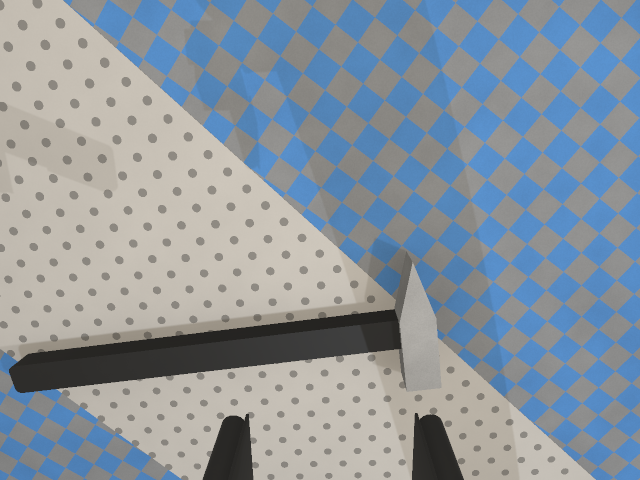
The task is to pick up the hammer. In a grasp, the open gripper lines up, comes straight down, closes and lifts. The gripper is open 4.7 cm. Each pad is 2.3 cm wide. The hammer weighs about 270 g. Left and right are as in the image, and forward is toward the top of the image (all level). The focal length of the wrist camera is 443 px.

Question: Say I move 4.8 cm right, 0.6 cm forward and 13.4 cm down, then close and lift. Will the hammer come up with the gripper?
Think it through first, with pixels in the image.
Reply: Open fingertips: (372, 273) and (454, 272)
Their height above the table: 1.7 cm
Way in: clear.
The fingers overlap it by 0.5 cm from their tips.
Width at the pads: 1.1 cm
Once gripped, the pads press on it about 15° from head-on.
Weight: about 270 g
Center of mass: (380, 335), 4.4 cm horizontally from the middle of where it's gripped
The pads can hold that.
Answer: Yes

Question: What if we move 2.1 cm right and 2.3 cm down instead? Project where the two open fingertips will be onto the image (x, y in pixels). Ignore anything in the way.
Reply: (324, 400) and (463, 399)

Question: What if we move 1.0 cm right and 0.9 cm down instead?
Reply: (286, 427) and (438, 426)

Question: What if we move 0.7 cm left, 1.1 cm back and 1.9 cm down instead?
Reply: (241, 434) and (380, 433)

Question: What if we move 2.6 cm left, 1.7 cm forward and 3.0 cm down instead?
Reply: (187, 343) and (323, 342)

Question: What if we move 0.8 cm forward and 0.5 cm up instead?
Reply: (246, 437) and (418, 436)

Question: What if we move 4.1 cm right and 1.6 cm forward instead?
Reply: (393, 403) and (562, 402)
